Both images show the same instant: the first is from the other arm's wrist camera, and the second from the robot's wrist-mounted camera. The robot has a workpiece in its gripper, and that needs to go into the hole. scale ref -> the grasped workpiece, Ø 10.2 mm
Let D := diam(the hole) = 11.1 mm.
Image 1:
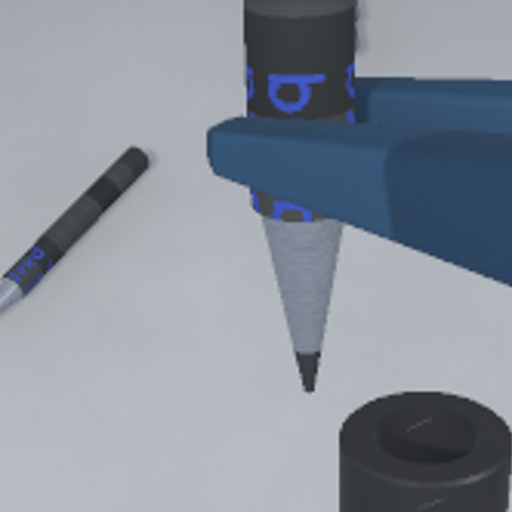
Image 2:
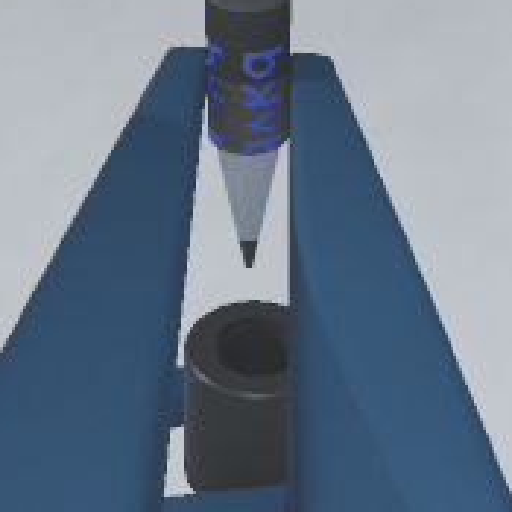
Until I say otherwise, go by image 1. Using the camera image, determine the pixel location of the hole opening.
(426, 434)
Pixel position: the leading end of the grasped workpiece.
(309, 390)
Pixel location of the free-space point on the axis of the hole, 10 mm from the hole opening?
(430, 350)
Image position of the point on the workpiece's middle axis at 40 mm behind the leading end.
(299, 21)
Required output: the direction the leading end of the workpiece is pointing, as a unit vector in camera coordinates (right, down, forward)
[-0.03, 0.85, 0.53]
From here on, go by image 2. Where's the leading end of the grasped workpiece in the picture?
(248, 265)
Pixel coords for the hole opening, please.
(256, 345)
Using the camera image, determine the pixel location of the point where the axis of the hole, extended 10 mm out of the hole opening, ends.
(259, 288)
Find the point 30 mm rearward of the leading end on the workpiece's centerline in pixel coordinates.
(247, 78)
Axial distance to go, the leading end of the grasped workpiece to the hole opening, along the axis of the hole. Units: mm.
2.5 mm
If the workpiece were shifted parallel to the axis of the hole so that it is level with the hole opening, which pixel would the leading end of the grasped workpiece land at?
(248, 279)
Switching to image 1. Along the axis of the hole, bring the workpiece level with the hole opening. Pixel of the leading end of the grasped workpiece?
(309, 410)
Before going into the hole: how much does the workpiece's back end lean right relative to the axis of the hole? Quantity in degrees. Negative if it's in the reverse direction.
-0.9
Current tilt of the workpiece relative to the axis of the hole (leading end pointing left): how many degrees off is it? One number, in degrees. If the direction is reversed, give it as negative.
-0.9
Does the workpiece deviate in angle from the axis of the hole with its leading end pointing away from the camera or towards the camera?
away
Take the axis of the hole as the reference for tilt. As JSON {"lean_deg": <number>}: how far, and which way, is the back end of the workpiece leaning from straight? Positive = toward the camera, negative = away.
{"lean_deg": 2.0}
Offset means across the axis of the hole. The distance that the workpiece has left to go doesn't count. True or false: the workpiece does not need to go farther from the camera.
True
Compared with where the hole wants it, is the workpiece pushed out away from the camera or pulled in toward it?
Pushed out
